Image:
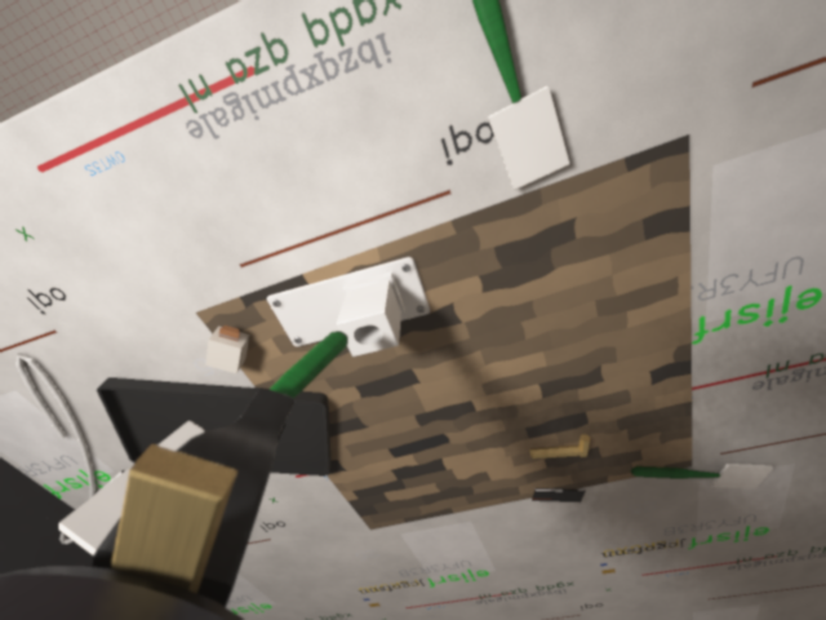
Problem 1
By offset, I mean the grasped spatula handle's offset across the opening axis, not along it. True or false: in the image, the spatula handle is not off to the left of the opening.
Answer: False
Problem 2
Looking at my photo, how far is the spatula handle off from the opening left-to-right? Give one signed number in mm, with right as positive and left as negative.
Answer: -13 mm
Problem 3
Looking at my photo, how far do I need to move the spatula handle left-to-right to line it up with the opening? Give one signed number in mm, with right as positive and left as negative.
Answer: +13 mm
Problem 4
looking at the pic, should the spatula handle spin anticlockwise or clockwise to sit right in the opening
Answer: anticlockwise
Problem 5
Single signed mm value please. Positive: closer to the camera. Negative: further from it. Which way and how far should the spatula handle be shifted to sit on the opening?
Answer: -10
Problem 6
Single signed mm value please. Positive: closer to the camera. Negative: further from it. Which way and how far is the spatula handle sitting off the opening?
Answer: 10
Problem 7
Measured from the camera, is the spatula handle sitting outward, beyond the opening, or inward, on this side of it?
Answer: Inward
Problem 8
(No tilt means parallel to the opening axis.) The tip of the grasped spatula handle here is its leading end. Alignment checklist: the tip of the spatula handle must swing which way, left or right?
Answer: left
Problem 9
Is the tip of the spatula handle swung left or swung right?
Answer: It's swung right.
